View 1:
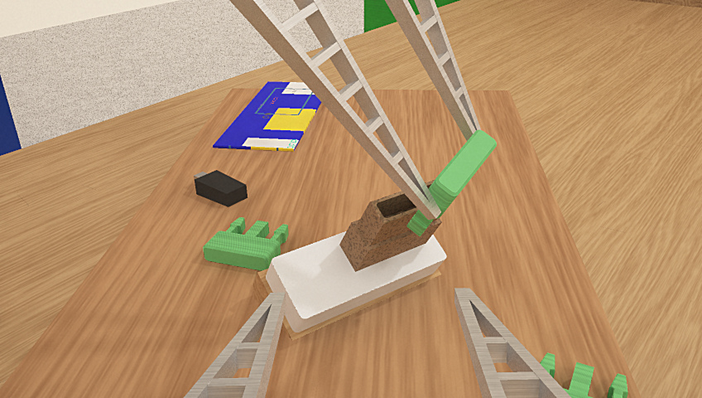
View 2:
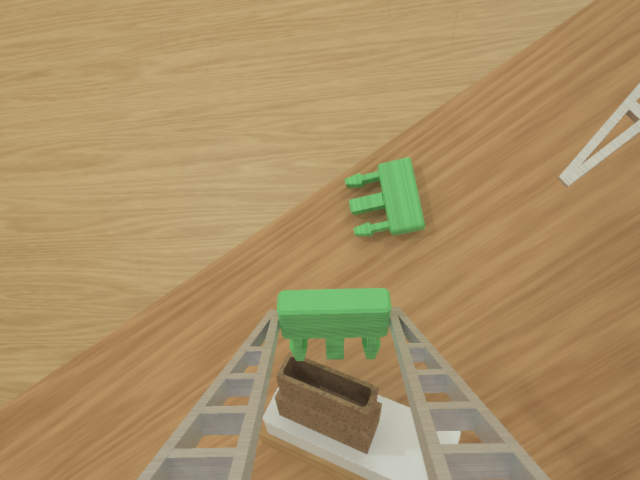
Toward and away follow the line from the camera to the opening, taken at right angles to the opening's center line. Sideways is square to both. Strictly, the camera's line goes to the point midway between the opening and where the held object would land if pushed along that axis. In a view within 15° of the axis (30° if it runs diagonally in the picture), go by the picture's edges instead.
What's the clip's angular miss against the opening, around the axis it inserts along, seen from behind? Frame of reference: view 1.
24 degrees counterclockwise

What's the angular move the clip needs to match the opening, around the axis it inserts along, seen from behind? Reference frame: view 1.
24 degrees clockwise

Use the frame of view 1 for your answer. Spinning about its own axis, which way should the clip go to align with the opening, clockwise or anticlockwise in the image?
It should go clockwise.

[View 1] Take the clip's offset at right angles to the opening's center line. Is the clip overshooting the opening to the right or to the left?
right

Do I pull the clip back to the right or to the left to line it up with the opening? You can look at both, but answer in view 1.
left

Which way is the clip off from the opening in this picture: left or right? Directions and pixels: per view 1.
right

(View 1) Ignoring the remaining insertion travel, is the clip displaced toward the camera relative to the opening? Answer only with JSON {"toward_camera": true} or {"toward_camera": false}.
{"toward_camera": true}

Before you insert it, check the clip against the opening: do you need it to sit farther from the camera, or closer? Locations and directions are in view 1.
Farther
